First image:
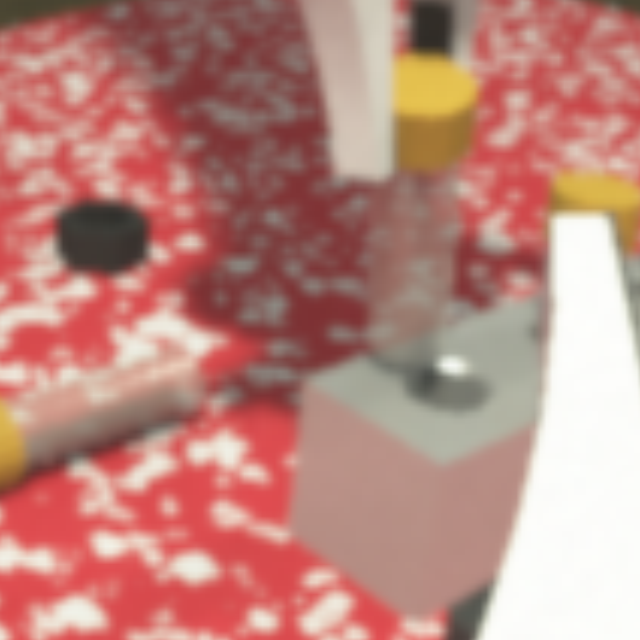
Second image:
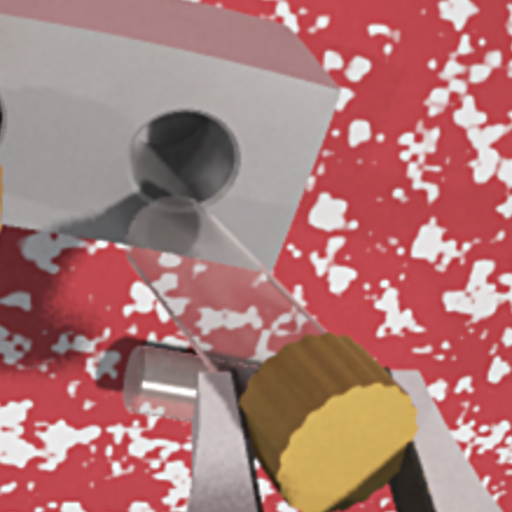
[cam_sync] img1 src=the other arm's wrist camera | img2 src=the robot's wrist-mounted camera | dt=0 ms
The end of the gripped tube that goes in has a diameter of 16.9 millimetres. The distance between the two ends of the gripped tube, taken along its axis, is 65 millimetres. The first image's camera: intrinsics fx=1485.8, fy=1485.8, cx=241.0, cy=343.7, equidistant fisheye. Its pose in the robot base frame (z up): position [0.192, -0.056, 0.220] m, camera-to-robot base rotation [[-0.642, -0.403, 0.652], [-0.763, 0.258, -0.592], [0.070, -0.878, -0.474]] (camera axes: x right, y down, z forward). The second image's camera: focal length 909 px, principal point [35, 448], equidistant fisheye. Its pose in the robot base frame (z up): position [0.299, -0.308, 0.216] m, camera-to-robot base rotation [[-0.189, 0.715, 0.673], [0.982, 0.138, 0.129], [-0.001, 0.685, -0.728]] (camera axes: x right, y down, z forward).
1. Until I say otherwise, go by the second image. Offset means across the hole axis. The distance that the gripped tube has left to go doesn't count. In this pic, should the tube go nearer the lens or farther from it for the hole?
Nearer
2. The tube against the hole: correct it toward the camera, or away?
toward the camera
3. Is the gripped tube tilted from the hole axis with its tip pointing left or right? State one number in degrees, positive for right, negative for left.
-15.4
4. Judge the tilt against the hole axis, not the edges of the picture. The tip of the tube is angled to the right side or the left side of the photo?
It is angled to the left side.
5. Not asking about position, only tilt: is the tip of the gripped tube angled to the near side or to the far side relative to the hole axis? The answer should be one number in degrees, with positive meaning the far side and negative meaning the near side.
0.0
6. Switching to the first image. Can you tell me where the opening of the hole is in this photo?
[448, 386]
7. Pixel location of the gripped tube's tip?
[406, 342]
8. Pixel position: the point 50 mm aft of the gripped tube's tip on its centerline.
[418, 149]
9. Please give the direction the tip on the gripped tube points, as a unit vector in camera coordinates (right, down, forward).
[0.03, 0.73, 0.68]
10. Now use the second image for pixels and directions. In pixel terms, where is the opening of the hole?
[183, 162]
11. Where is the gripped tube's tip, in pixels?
[167, 236]
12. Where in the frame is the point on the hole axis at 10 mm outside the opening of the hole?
[191, 187]
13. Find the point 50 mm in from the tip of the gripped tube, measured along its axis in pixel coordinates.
[298, 388]
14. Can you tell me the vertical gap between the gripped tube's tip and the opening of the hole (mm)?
4.5 mm
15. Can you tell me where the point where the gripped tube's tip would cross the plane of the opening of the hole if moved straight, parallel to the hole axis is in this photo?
[164, 224]
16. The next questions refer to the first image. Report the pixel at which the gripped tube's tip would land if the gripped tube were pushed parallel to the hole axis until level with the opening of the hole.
[403, 360]
